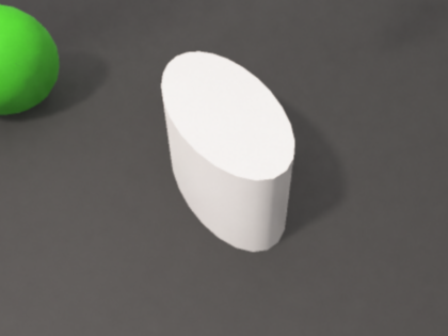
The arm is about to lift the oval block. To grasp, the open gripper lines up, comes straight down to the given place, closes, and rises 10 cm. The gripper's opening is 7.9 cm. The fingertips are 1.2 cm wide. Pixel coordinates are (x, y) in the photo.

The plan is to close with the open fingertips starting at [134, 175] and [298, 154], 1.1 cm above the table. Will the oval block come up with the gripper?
Yes
